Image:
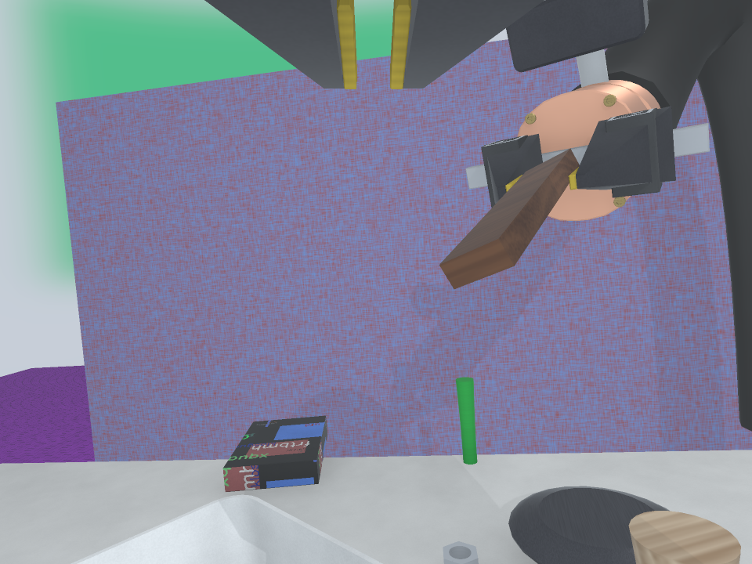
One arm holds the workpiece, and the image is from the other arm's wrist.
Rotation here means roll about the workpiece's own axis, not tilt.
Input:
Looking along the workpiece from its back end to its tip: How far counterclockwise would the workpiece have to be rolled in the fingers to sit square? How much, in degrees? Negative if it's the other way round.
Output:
19

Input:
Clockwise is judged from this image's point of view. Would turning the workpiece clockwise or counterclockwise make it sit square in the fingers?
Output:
clockwise

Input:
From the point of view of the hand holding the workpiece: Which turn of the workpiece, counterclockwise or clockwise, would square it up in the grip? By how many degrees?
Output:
counterclockwise, 19 deg

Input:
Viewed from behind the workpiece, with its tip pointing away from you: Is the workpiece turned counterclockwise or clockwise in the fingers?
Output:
clockwise
